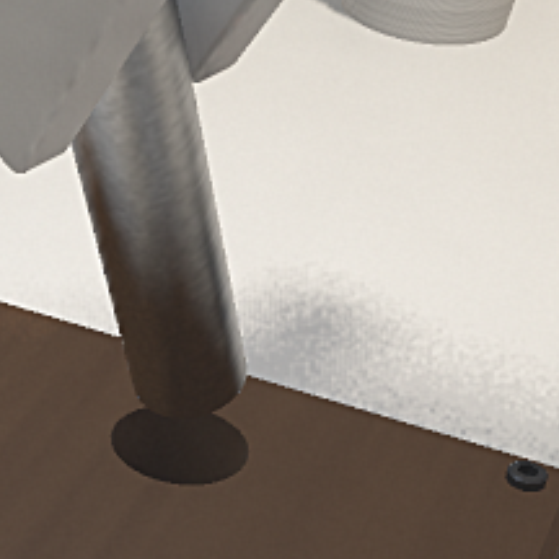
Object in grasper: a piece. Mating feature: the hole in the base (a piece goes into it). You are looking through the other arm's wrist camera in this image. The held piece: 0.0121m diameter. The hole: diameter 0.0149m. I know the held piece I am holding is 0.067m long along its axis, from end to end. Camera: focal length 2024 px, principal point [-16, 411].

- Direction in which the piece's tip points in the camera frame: [0.22, 0.64, 0.73]
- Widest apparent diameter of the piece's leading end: 115 px
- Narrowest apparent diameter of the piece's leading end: 84 px
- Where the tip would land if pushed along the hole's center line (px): [179, 444]
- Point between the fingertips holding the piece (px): [73, 51]
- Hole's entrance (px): [179, 443]

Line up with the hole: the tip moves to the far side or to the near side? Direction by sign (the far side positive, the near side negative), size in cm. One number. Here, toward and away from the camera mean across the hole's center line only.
0.00
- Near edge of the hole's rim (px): [174, 483]
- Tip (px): [189, 374]

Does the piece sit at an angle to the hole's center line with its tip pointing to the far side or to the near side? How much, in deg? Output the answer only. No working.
17 degrees to the far side

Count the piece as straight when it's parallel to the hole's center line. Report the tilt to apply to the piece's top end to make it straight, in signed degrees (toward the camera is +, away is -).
-17°
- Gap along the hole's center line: 0.89 cm
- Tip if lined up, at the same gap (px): [189, 374]
